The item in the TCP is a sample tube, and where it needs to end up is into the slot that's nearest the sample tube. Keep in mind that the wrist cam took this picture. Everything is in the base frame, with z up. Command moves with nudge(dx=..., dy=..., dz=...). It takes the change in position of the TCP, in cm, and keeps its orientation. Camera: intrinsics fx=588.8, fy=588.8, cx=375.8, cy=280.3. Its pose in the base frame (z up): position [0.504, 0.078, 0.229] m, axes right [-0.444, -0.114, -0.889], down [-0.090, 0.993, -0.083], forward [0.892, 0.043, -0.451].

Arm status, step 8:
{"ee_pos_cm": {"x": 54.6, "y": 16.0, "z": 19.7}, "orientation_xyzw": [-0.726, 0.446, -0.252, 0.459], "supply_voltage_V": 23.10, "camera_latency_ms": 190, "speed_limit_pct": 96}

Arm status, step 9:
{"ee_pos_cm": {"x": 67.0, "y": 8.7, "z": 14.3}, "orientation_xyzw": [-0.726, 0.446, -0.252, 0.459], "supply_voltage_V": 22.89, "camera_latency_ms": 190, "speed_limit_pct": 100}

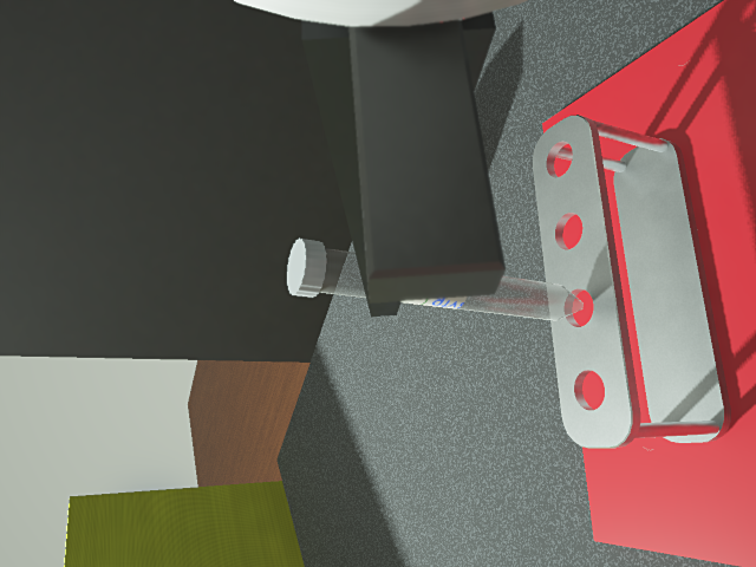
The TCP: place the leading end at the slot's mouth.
nudge(dx=0.2, dy=0.1, dz=-0.1)

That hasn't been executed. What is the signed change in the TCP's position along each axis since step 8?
{"x": 12.4, "y": -7.3, "z": -5.4}

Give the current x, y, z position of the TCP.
{"x": 67.0, "y": 8.7, "z": 14.3}
